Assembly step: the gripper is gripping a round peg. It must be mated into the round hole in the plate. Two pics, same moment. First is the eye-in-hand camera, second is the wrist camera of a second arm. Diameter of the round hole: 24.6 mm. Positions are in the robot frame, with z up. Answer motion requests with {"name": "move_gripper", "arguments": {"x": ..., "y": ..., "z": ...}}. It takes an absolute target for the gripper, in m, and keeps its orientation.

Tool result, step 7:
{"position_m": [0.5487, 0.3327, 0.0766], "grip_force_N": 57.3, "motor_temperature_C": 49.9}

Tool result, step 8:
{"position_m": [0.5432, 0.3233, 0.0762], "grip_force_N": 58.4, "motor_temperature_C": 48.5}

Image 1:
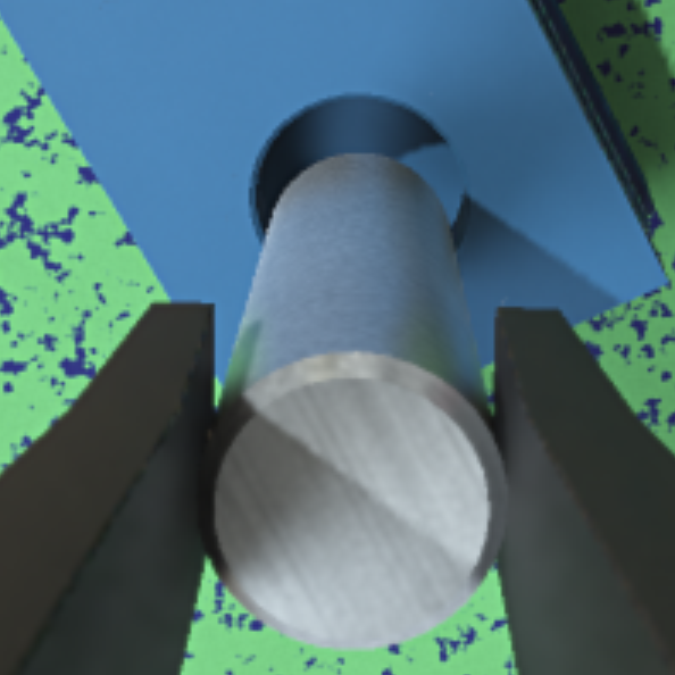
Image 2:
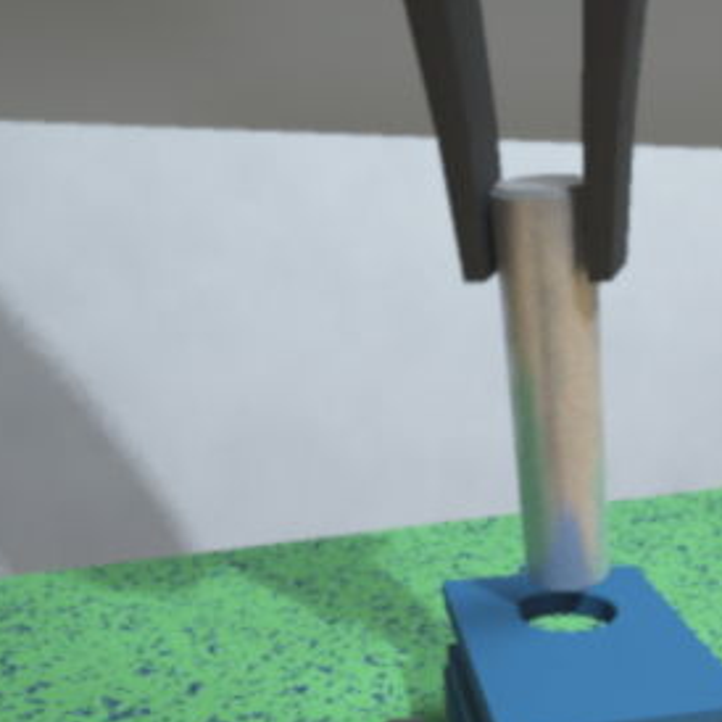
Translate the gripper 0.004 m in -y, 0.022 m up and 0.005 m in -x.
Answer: {"name": "move_gripper", "arguments": {"x": 0.5382, "y": 0.3193, "z": 0.0982}}

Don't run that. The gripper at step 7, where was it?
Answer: [0.5487, 0.3327, 0.0766]
